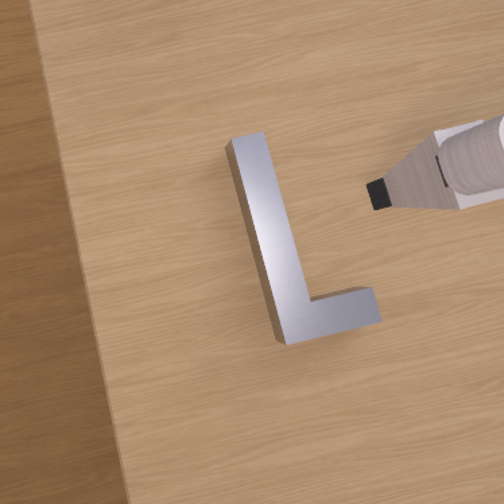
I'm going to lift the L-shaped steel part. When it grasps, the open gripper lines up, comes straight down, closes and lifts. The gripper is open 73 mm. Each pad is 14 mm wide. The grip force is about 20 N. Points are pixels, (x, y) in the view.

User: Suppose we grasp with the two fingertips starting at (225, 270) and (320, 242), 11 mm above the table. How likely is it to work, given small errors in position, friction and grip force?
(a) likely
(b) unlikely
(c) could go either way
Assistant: a
